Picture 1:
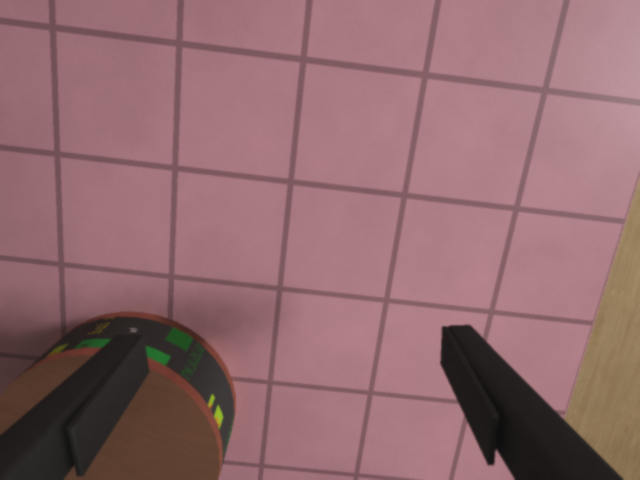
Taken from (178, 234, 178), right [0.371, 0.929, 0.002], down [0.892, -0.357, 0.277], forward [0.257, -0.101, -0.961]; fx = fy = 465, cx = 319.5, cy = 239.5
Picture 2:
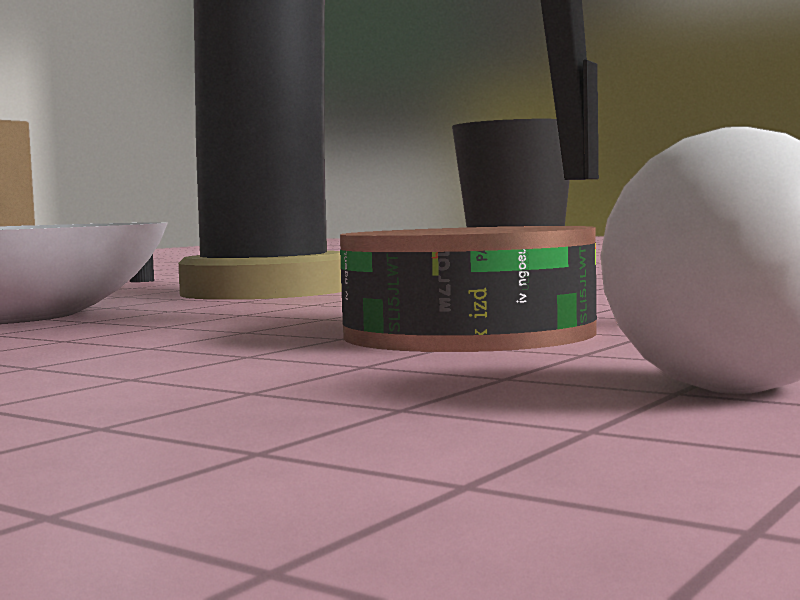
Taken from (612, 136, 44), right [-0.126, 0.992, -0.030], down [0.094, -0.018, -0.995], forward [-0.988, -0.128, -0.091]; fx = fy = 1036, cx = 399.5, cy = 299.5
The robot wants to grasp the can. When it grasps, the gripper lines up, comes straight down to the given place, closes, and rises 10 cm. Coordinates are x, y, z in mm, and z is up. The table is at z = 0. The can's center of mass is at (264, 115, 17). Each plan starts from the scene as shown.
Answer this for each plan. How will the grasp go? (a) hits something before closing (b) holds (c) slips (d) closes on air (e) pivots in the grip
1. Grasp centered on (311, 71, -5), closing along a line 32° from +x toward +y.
a
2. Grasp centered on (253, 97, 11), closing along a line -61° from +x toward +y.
a
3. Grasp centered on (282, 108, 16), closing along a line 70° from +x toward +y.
b
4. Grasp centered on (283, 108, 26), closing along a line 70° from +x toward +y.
b
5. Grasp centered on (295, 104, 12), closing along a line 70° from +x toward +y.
c
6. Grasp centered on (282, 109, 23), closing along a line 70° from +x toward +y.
b
